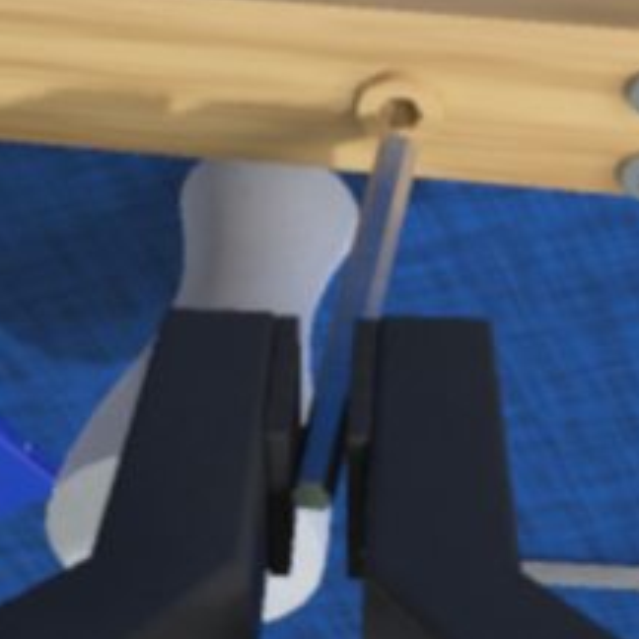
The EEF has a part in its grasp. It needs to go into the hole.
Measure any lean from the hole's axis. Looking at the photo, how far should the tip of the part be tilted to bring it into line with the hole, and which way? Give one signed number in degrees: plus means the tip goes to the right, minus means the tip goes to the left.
-2°

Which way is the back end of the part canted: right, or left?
It's canted left.

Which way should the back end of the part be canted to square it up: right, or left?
It should be canted right.
